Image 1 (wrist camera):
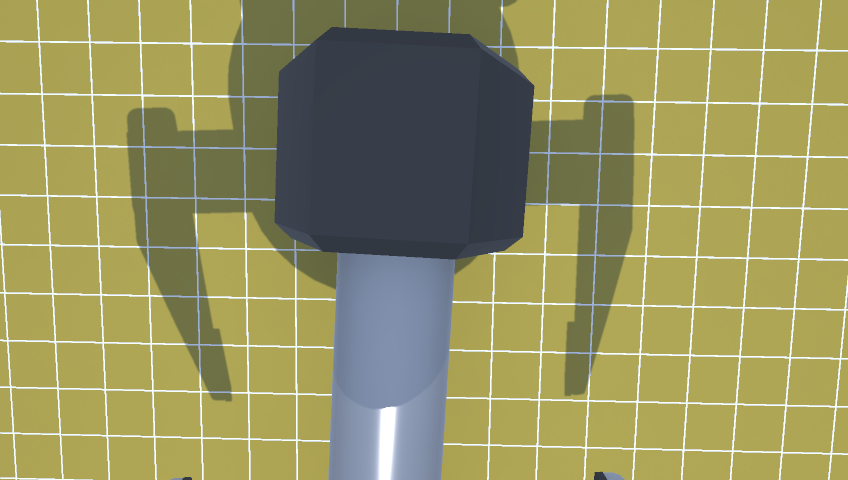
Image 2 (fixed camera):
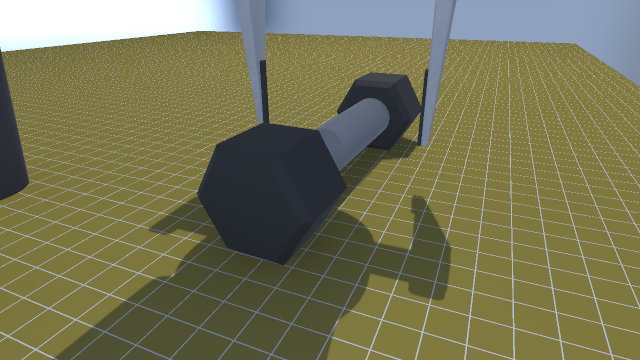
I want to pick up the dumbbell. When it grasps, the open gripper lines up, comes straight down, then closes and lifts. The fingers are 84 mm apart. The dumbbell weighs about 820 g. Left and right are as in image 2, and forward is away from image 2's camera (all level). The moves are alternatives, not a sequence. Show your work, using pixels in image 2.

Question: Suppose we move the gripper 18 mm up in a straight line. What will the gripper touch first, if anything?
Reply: Path of the gripper's tip: (337, 135) to (338, 102)
Height above the table: 24 mm to 42 mm
Nothing is in the way.
Answer: Nothing

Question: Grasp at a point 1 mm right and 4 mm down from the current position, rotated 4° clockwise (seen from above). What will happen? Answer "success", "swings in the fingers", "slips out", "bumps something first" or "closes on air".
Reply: Open fingertips: (272, 133) and (417, 154)
Their height above the table: 20 mm
Way in: clear.
The fingers overlap it by 14 mm from their tips.
Width at the pads: 23 mm
Once gripped, the pads press on it head-on.
Weight: about 820 g
Center of mass: (340, 139), 0 mm horizontally from the middle of where it's gripped
The pads can hold that.
Answer: success

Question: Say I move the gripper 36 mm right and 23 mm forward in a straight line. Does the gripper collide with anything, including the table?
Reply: Path of the gripper's tip: (337, 135) to (397, 123)
Height above the table: 24 mm to 24 mm
Nothing is in the way.
Answer: No.
